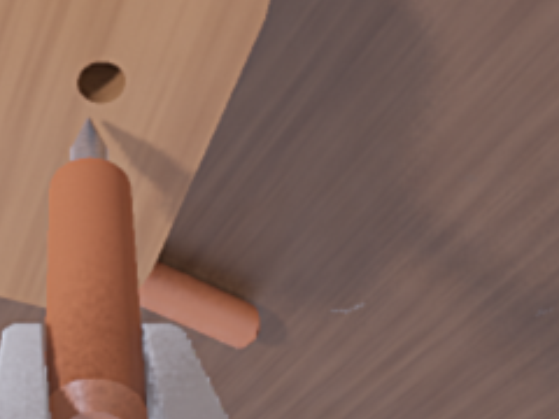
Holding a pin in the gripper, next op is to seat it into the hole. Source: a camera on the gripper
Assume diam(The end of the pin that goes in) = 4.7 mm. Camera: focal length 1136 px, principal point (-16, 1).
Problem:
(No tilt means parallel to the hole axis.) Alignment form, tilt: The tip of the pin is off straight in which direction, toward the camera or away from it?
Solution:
The tip is off straight by 3° toward the camera.
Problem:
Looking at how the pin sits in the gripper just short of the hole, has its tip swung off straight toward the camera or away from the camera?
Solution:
Its tip has swung 3° toward the camera.
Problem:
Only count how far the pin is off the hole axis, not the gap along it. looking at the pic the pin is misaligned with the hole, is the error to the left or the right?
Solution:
to the left
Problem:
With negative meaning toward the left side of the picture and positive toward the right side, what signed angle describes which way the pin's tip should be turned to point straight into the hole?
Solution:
-3°
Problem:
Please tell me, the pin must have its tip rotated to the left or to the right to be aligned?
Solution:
To the left.
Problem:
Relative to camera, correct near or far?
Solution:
Near
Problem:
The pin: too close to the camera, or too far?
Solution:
Too far
